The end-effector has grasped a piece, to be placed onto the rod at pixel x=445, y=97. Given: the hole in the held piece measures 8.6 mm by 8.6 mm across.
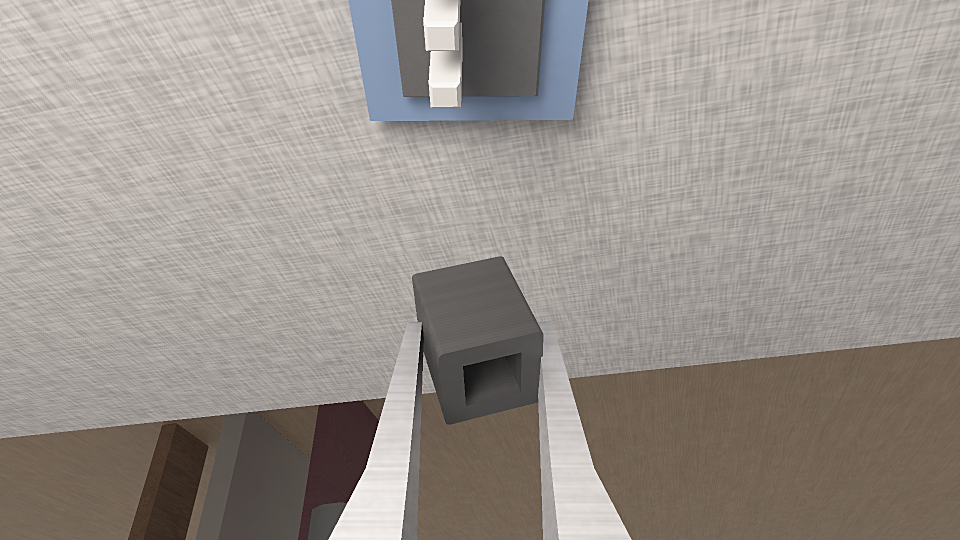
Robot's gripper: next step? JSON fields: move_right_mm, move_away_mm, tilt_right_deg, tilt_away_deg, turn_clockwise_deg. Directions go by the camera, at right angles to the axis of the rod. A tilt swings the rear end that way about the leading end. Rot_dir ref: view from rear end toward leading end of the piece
{"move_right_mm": -4.6, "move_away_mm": 22.6, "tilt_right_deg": -15, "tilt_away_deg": 16, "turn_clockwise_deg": -1}

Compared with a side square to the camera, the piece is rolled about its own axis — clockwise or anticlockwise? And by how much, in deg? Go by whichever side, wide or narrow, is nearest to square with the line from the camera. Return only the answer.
Clockwise, 13 degrees
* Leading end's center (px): (460, 299)
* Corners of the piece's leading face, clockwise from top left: (411, 273), (503, 254), (504, 322), (419, 342)
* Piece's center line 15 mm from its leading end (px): (486, 363)
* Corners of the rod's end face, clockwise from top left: (432, 87), (456, 87), (457, 106), (433, 106)
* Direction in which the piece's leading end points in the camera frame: [-0.28, -0.60, 0.75]

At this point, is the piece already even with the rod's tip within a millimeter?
No
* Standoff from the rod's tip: 79.3 mm
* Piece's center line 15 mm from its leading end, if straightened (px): (458, 381)
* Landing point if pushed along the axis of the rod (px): (466, 21)
